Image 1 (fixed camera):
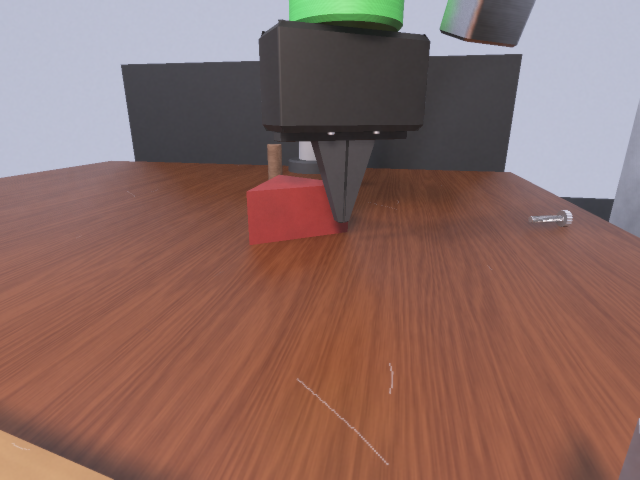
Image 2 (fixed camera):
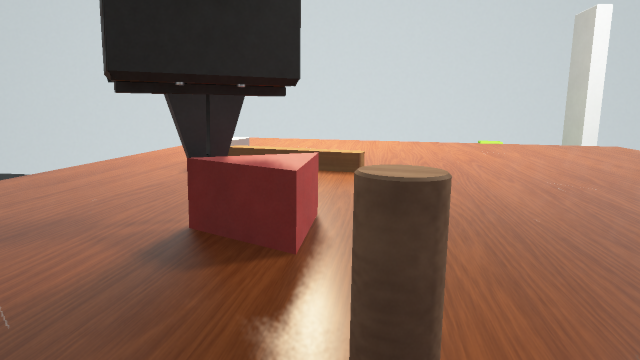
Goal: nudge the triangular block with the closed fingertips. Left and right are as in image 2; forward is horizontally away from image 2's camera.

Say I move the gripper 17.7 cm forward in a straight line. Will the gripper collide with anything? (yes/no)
no
